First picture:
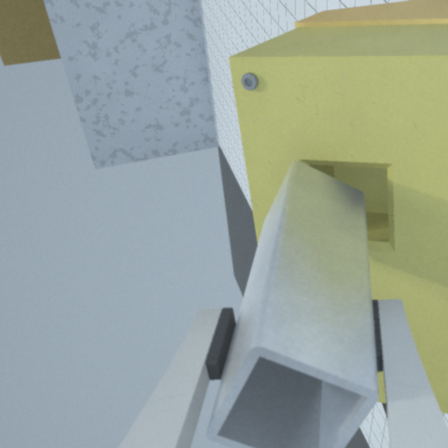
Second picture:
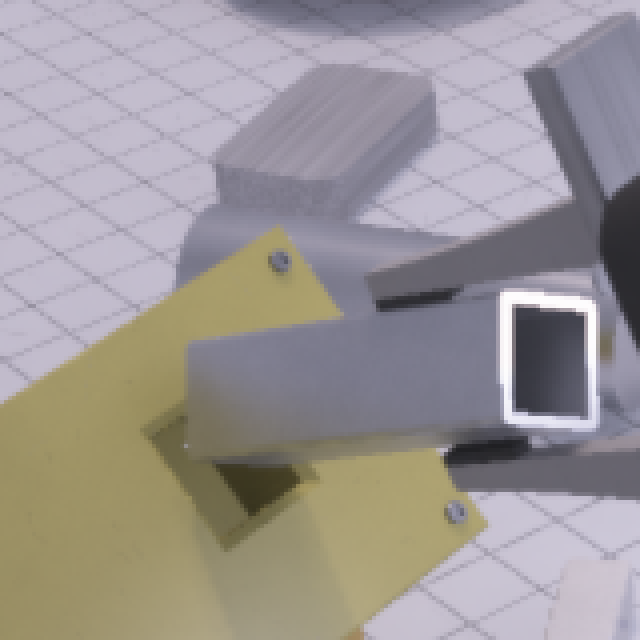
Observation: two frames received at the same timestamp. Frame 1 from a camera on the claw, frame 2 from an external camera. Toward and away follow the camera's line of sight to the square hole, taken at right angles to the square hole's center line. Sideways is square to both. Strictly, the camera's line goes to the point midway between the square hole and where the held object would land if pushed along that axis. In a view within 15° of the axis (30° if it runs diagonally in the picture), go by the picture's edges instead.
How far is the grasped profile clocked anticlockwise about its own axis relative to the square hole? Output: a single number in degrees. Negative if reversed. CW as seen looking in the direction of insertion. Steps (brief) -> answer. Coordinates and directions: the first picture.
Across its tip, its midline runs from [277, 193] to [348, 225]
Matched to the square hole, that would run from [274, 211] to [352, 207]
So it's rolled about 30° clockwise
Answer: -30

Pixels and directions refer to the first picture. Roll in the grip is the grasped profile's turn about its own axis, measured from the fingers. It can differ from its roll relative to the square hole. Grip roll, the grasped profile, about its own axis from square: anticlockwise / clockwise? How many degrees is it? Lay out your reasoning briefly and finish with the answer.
Across its tip, its midline runs from [277, 193] to [348, 225]
Square in the fingers, that would run from [274, 211] to [352, 207]
So it's rolled about 30° clockwise
Answer: 30° clockwise

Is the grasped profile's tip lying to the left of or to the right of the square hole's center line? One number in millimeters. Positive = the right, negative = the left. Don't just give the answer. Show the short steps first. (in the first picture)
Tip at [313, 209], square hole at [347, 207]
Gap along the axis ≈ 6.5 mm
Pushed straight in, it lands at [322, 199]
Its miss has a component of 24.5 px to the left
Scale that way ≈ 3.82 px/mm
Offset = 24.5 / 3.82 = 6.4 mm
Answer: -6.4

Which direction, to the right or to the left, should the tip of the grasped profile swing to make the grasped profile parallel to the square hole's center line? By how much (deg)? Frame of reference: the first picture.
14° right

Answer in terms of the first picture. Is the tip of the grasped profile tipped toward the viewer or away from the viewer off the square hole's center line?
away

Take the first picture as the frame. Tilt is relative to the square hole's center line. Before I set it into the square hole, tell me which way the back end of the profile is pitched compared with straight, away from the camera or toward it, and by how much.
Toward the camera by 11°
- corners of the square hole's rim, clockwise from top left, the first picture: [306, 167], [385, 171], [387, 245], [314, 239]
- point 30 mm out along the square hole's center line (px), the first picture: [306, 261]
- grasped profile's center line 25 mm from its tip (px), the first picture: [308, 256]
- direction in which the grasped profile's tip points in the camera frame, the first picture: [0.00, -0.51, 0.86]
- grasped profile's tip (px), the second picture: [233, 403]
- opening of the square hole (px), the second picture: [232, 456]
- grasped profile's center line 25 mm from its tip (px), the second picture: [333, 390]
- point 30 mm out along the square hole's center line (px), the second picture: [324, 391]
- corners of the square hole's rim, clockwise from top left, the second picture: [154, 433], [237, 377], [308, 478], [226, 537]
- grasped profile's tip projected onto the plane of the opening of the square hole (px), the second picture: [214, 417]
